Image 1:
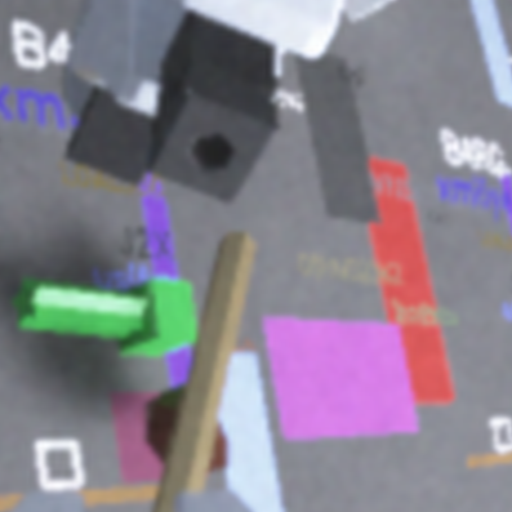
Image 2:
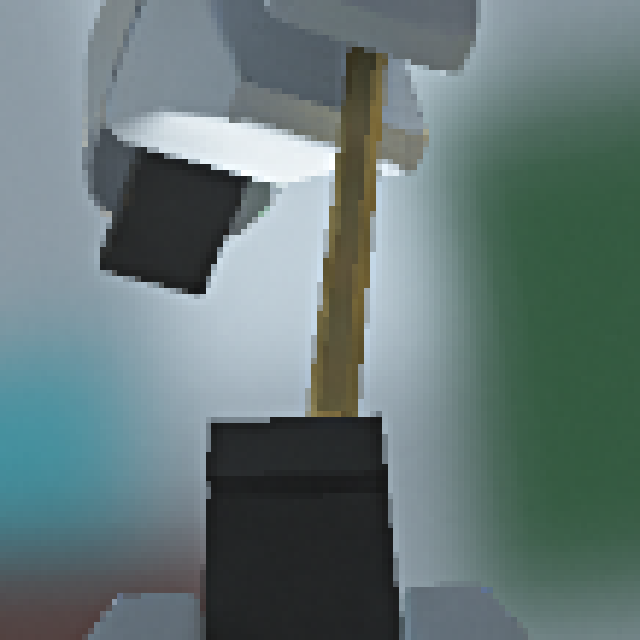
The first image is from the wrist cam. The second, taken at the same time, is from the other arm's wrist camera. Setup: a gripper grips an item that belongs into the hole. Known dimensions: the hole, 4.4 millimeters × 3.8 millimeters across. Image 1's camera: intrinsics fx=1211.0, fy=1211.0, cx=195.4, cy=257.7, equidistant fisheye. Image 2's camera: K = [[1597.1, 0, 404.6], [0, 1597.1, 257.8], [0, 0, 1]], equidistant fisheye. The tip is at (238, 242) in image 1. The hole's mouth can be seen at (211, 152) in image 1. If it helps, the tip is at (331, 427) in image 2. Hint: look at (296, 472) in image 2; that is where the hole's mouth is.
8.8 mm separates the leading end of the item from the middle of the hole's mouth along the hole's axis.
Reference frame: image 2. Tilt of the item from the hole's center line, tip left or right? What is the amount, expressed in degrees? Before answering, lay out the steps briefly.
Tip at (331, 427)
30 mm back along its center line: (357, 156)
If it were straight, that would be at (317, 185)
The difference has a component of 40.6 px right
At about 12.22 px/mm, that's 40.6 / 12.22 = 3.3 mm
Its tail end leans asin(3.3 / 30) = 6° that way, so its tip points left
So: 6° left
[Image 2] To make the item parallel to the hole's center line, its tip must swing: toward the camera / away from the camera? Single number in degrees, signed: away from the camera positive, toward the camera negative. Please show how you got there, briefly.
Tip at (331, 427)
30 mm back along its center line: (357, 156)
If it were straight, that would be at (317, 185)
The difference has a component of 29.0 px toward the camera
At about 10.32 px/mm, that's 29.0 / 10.32 = 2.8 mm
Its tail end leans asin(2.8 / 30) = 5° that way, so its tip points away from the camera
So: -5
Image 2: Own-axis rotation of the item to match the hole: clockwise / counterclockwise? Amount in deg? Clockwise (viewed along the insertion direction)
Unclear from this view: probably between 12° clockwise and 18° counterclockwise. I'd look again from closer, or from another side.
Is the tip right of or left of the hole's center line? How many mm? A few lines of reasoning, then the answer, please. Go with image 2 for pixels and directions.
Tip at (331, 427), hole at (296, 472)
Gap along the axis ≈ 8.8 mm
Pushed straight in, it lands at (337, 519)
Its miss has a component of 38.6 px right
Scale that way ≈ 16.07 px/mm
Offset = 38.6 / 16.07 = 2.4 mm
So: 2.4 mm right
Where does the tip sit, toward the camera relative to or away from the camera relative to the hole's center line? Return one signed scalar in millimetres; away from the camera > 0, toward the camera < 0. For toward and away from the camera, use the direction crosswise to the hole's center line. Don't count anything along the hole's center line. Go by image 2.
4.3
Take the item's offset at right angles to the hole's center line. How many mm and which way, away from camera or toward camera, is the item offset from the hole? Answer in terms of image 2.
4.3 mm away from the camera.
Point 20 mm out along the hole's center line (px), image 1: (202, 287)
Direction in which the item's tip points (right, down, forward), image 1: [0.18, -0.67, 0.72]
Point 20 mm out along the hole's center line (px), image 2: (289, 279)
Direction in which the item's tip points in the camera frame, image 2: [-0.04, 0.65, -0.76]
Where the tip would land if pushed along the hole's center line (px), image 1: (239, 186)
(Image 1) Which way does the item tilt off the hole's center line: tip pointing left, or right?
Right
